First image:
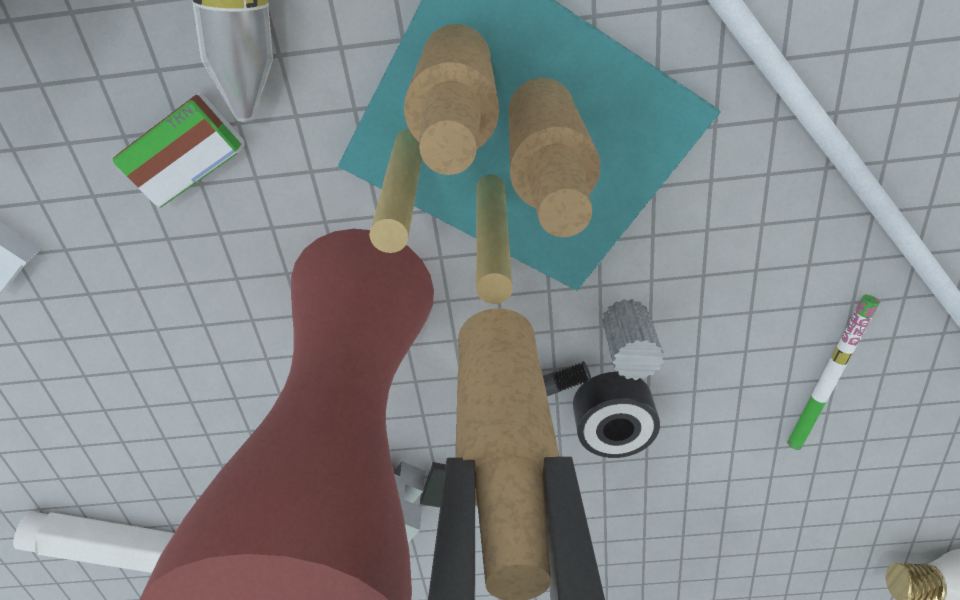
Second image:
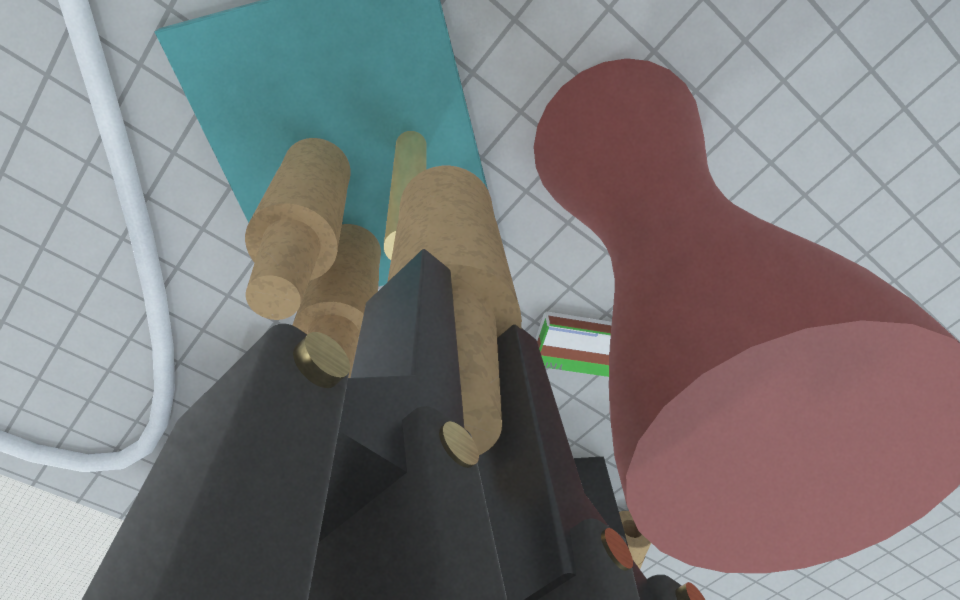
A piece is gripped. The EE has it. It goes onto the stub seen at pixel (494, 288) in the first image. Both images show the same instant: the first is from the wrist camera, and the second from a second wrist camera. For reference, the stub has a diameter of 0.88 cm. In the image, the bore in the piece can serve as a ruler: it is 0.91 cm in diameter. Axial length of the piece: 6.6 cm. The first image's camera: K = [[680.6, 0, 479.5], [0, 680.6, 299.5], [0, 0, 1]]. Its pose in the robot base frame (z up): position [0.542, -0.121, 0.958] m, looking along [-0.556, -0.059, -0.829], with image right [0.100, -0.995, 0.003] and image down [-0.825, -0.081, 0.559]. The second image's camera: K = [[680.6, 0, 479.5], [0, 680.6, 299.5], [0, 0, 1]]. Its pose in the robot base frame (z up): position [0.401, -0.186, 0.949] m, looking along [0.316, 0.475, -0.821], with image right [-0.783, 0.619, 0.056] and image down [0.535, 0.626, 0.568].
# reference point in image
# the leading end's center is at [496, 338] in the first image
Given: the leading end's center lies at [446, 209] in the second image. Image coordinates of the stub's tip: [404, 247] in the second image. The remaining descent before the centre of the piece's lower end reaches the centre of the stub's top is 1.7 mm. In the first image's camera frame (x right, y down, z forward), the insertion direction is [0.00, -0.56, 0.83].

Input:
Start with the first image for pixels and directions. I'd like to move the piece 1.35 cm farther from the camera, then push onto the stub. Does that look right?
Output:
No. That move goes the wrong way. Swing the piece's back end 2° closer to the camera, pivoting on its leading end. Move the piece 1.35 cm closer to the camera. Then slide it straight on.
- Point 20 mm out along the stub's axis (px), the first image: [496, 339]
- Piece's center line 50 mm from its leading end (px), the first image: [511, 506]
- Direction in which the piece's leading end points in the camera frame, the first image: [-0.04, -0.59, 0.81]
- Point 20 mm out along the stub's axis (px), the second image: [400, 300]
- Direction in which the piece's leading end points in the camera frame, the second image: [-0.06, -0.52, 0.85]
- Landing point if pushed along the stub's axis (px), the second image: [446, 205]
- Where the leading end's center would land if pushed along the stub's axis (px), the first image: [496, 333]

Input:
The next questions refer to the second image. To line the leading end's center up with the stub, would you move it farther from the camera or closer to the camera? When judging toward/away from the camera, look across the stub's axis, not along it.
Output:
Farther
